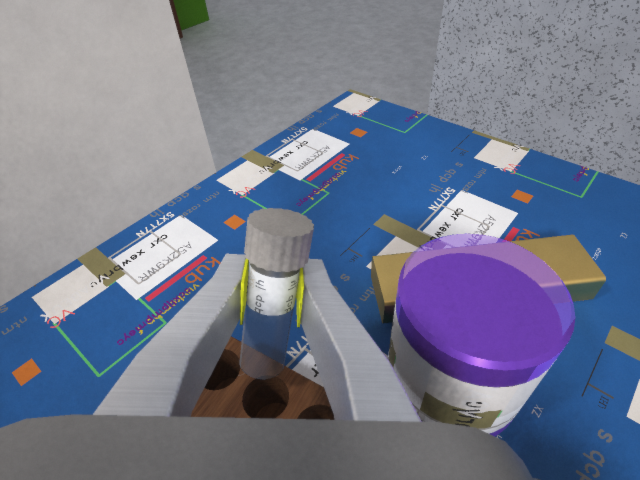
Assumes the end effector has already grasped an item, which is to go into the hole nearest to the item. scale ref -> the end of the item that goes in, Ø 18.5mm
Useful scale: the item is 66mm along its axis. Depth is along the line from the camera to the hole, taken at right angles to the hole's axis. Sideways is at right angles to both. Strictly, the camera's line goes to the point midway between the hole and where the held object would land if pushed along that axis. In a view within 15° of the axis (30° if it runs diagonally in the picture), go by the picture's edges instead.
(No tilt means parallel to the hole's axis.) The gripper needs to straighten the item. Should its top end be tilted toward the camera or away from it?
toward
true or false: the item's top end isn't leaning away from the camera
false
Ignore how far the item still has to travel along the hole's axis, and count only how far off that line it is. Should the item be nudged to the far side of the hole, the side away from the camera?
No
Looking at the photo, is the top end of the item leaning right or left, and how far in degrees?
Right, 18.1°
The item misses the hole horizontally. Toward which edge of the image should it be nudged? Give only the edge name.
left
